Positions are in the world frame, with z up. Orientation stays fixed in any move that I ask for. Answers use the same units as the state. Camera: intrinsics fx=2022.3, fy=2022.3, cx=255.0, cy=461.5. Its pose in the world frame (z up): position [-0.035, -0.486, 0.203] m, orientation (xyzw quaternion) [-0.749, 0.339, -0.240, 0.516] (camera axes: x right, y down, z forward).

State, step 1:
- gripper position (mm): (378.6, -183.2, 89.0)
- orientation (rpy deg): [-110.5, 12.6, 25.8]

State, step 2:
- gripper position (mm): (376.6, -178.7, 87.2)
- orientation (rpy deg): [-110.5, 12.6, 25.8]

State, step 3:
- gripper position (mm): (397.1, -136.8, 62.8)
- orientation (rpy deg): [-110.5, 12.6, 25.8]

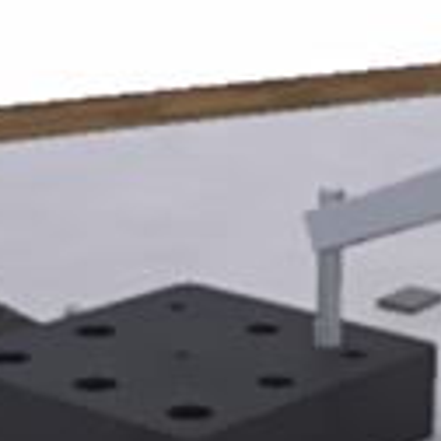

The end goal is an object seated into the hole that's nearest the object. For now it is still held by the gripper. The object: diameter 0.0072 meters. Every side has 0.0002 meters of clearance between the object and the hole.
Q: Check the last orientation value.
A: [-110.5, 12.6, 25.8]

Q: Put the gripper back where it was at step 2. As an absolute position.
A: (376.6, -178.7, 87.2)

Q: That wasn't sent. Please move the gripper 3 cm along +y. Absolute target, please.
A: (397.1, -106.8, 62.8)
